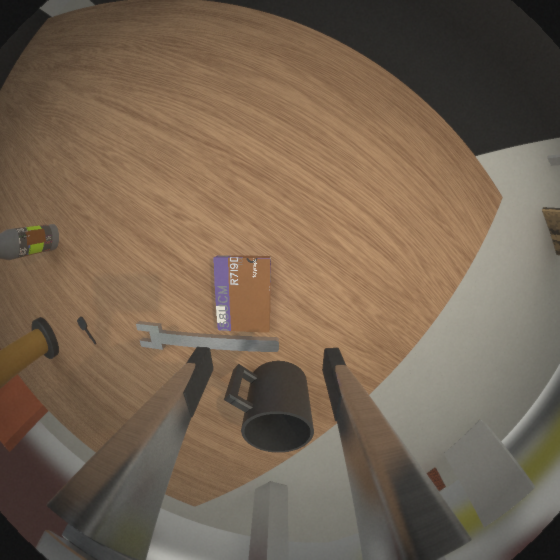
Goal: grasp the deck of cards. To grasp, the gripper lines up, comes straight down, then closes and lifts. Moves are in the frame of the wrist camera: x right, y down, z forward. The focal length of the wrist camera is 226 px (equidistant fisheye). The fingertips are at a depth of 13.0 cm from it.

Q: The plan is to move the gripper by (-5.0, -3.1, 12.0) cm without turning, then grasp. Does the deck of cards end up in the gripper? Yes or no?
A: No
